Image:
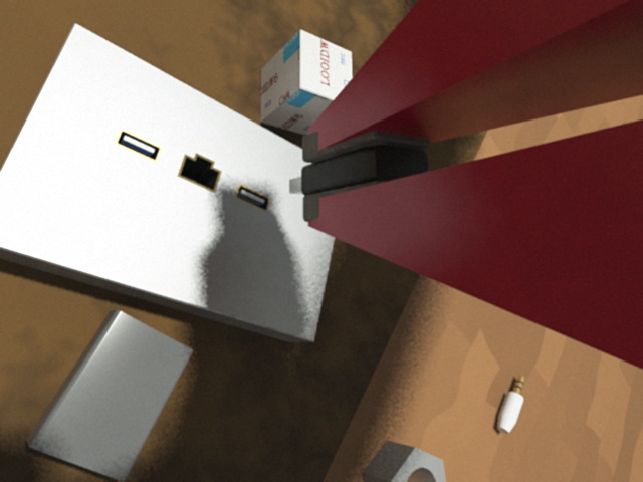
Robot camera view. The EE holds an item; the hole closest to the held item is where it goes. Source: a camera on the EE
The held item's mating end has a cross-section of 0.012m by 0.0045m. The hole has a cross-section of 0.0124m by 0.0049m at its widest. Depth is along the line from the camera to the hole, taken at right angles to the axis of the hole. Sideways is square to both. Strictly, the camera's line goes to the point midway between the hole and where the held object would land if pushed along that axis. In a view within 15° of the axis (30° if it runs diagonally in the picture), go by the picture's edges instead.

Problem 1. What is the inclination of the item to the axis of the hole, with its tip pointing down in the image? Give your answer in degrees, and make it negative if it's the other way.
-6
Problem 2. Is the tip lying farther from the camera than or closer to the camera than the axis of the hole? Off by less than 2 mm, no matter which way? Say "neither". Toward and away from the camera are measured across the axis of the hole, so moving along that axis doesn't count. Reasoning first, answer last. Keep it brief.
Tip at (306, 187), hole at (253, 198)
Gap along the axis ≈ 30.1 mm
Pushed straight in, it lands at (261, 209)
Its miss has a component of 1.3 px farther from the camera
Scale that way ≈ 2.33 px/mm
Offset = 1.3 / 2.33 = 0.6 mm
=> neither
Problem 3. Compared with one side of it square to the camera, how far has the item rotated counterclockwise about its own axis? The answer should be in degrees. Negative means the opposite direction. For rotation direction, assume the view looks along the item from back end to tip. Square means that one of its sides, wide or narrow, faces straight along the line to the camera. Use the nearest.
-14
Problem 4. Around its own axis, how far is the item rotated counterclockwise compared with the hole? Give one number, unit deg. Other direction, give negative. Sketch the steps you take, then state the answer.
Across its tip, its midline runs from (305, 180) to (306, 194)
Matched to the hole, that would run from (308, 180) to (303, 194)
So it's rolled about 21° counterclockwise
=> 21
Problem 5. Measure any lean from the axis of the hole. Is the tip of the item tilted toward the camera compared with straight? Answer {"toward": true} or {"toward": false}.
{"toward": false}
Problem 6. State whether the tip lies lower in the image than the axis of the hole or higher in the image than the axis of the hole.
Lower
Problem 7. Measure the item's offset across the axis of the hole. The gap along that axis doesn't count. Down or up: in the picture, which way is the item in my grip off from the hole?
down
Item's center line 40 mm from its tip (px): (388, 168)
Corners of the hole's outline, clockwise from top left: (240, 185), (269, 198), (266, 210), (236, 197)
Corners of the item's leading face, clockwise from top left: (289, 179), (322, 181), (322, 195), (289, 193)
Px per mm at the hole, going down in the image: 2.8
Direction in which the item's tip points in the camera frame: [-0.52, 0.01, 0.85]
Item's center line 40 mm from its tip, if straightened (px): (395, 142)
